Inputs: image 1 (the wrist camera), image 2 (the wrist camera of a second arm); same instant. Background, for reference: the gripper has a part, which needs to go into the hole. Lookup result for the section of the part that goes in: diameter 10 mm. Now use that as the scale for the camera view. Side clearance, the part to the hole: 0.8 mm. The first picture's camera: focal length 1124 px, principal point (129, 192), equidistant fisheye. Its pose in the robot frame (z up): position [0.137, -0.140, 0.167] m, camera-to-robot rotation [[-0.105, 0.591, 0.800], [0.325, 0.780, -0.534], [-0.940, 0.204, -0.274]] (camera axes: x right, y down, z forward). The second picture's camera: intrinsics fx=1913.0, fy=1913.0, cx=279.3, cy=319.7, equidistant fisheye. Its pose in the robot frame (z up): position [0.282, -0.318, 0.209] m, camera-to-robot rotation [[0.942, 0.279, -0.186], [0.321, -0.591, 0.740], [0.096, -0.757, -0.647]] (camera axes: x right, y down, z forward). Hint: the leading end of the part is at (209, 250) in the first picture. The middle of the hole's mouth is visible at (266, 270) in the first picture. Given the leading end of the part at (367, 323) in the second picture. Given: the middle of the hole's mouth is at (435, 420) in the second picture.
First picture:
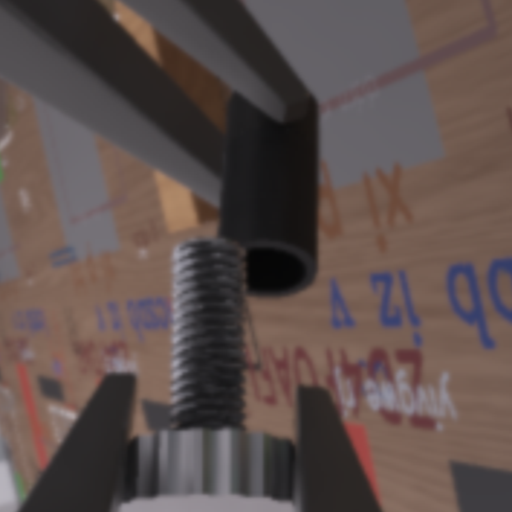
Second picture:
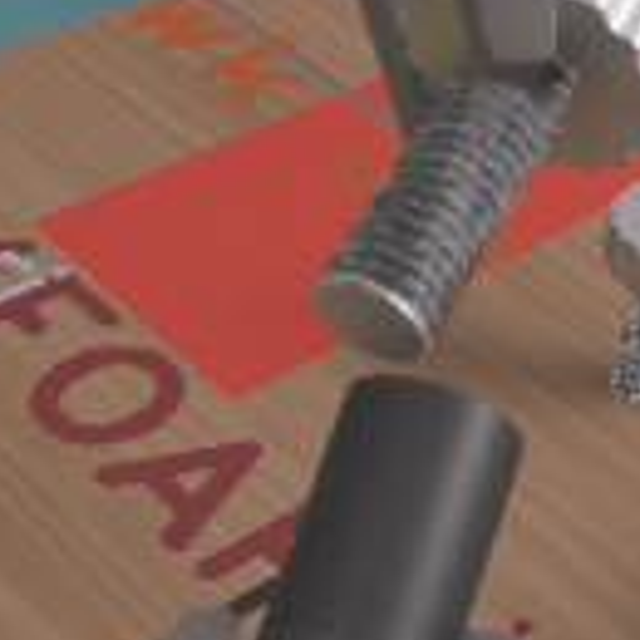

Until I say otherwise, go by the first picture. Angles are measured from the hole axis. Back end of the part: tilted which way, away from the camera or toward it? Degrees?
Away from the camera, 11.0°
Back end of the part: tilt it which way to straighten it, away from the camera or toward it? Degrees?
Toward the camera, 11.0°
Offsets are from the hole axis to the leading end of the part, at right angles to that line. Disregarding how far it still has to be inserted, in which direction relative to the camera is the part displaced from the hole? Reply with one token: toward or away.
toward
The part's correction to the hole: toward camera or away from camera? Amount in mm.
Away from camera, 7.5 mm.
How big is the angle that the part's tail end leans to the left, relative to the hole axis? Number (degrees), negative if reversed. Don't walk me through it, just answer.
-4.2
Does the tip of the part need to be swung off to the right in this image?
Yes.
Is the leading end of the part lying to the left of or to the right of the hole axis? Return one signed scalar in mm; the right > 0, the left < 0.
-8.0
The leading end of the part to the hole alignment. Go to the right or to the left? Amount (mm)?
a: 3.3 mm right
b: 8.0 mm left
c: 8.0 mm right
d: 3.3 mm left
c
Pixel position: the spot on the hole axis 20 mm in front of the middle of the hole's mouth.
(258, 397)
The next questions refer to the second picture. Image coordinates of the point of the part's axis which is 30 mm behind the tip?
(540, 49)
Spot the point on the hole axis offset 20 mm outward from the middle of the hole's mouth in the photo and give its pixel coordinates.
(507, 205)
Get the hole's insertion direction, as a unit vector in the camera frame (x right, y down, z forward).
[-0.33, 0.86, -0.39]
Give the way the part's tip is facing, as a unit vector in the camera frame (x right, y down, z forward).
[-0.50, 0.75, -0.44]
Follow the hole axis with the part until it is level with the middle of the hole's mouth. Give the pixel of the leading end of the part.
(357, 350)
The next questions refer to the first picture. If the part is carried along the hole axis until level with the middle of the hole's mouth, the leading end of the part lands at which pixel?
(210, 236)
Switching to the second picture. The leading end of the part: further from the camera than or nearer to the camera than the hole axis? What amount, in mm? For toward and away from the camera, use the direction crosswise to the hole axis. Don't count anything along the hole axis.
nearer, 8.1 mm
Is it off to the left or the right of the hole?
left
